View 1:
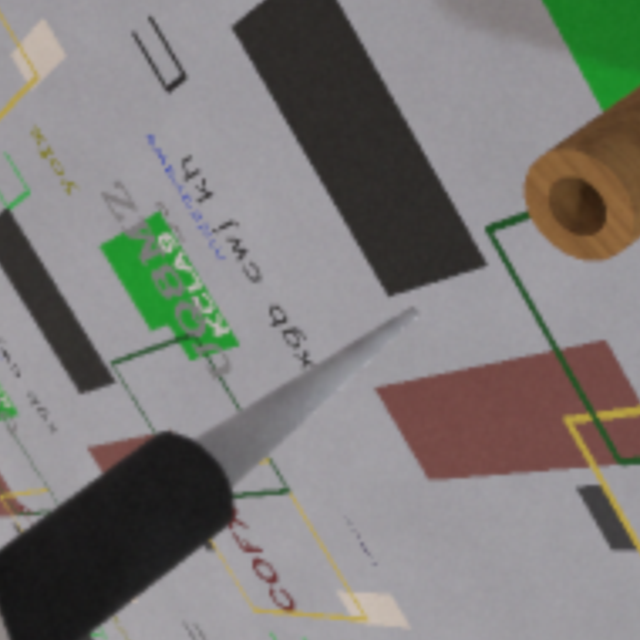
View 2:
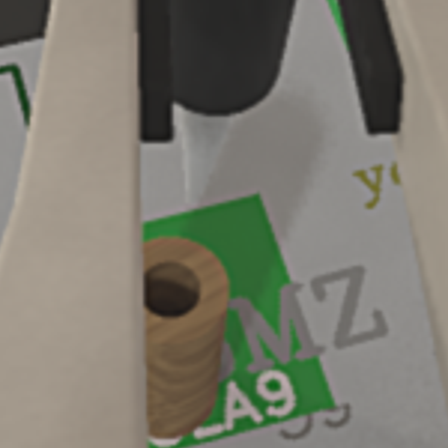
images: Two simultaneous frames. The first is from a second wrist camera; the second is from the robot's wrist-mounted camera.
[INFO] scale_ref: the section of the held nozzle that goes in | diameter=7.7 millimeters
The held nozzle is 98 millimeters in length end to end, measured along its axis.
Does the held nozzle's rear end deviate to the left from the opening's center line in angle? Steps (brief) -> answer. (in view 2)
Tip at (193,200)
30 mm back along its center line: (209,92)
If it were straight, that would be at (201,69)
The difference has a component of 9.3 px to the right
At about 9.58 px/mm, that's 9.3 / 9.58 = 1.0 mm
Its rear end leans asin(1.0 / 30) = 2° that way, so its tip points to the left
Answer: no

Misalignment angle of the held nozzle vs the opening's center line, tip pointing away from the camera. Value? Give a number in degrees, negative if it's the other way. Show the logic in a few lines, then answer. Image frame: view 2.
Tip at (193,200)
30 mm back along its center line: (209,92)
If it were straight, that would be at (201,69)
The difference has a component of 22.1 px nearer to the camera
At about 8.13 px/mm, that's 22.1 / 8.13 = 2.7 mm
Its rear end leans asin(2.7 / 30) = 5° that way, so its tip points further from the camera
Answer: +5

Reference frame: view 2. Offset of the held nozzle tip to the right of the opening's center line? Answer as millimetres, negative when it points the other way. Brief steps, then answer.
Tip at (193,200), opening at (169,289)
Gap along the axis ≈ 29.6 mm
Pushed straight in, it lands at (186,299)
Its miss has a component of 17.0 px to the right
Scale that way ≈ 7.41 px/mm
Offset = 17.0 / 7.41 = 2.3 mm
Answer: +2.3

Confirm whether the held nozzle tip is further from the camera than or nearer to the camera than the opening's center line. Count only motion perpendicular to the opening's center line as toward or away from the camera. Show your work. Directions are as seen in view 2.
View 2: tip at (193,200), opening at (169,289)
View 1: tip at (413,312), opening at (576,206)
Let g be the gap along the axis, d the offset away from view 2's camera, and s the offset to the right in view 2
s ≈ 2.3 mm
In view 2 it looks 10.9 mm out along the axis: 0.41 g + 0.91 d - 0.01 s = 10.9
In view 1 it looks 20.7 mm out along the axis: 0.75 g + 0.56 d - 0.35 s = 20.7
Solving: g = 29.7 mm, d = -1.4 mm
Answer: nearer
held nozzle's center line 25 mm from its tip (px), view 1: (272,419)
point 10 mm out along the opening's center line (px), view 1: (522,246)
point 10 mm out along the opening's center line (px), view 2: (171,258)
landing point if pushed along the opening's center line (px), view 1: (582,190)
